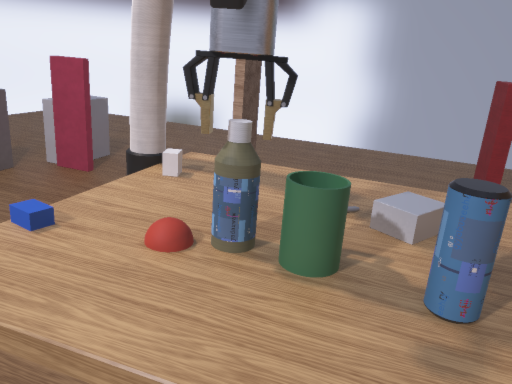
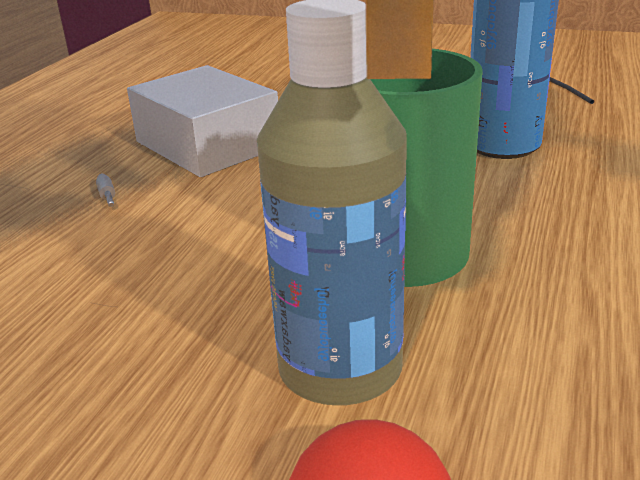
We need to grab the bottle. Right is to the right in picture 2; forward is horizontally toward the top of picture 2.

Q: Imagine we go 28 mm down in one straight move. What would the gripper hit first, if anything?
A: Nothing
